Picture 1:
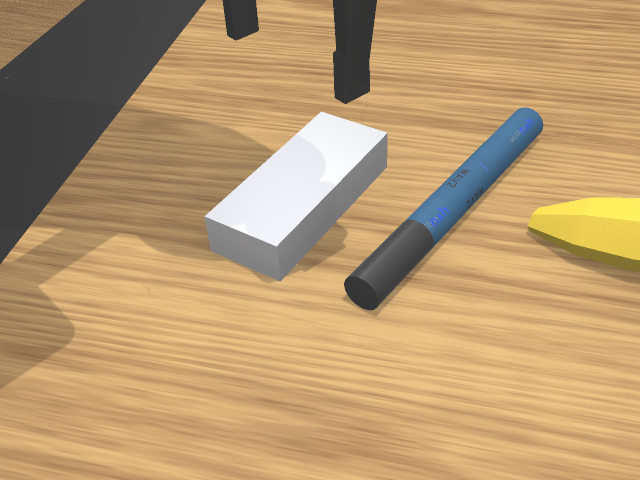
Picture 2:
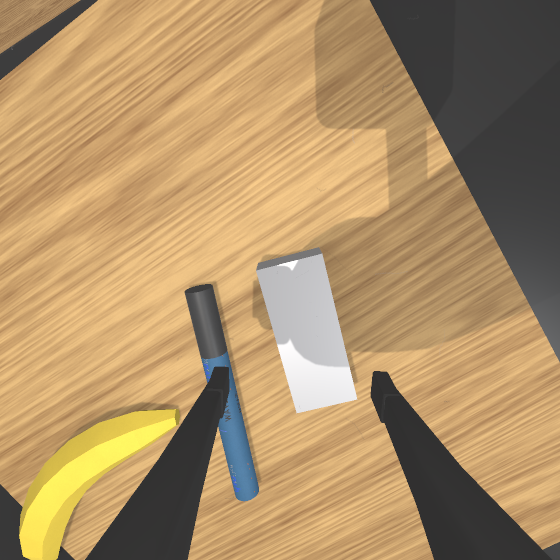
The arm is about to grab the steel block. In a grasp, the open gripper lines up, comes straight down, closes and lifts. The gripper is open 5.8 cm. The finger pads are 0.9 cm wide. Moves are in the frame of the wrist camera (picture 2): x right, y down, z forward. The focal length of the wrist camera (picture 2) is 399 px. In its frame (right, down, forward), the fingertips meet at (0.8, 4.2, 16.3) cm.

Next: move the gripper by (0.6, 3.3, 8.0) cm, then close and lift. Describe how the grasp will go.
It slips out as the fingers close.

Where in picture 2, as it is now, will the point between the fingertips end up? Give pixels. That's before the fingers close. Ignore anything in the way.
(303, 402)

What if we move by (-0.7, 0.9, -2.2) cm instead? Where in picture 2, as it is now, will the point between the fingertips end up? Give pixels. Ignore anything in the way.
(283, 424)

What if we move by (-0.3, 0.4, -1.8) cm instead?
(295, 405)

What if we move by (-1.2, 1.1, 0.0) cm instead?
(271, 408)

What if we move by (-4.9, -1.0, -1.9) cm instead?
(168, 368)

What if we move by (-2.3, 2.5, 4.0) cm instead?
(250, 410)

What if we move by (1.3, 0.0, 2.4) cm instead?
(324, 368)
